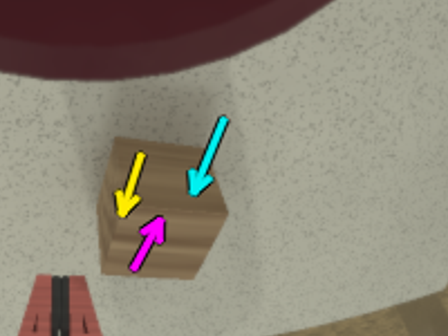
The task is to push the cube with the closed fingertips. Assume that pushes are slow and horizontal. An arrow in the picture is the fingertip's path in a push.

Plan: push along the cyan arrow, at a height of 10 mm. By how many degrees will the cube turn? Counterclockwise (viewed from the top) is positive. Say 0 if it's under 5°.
-29
